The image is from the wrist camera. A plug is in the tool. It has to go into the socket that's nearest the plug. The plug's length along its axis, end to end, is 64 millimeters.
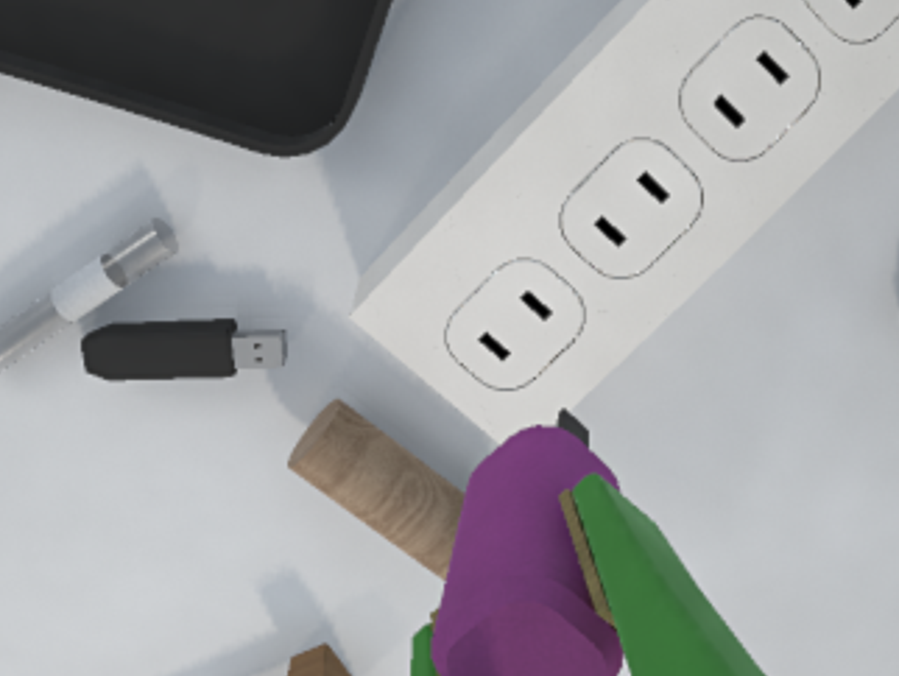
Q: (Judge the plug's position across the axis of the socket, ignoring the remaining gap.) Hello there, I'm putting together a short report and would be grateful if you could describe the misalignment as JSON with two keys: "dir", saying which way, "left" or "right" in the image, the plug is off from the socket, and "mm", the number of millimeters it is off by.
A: {"dir": "right", "mm": 3.5}
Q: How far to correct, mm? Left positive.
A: 3.5 mm
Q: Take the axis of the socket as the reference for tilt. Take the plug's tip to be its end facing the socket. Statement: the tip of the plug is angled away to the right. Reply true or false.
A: true
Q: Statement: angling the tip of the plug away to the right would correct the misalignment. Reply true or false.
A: false
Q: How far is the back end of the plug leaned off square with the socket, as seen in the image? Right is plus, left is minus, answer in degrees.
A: -6°
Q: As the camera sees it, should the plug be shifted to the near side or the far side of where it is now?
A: the near side
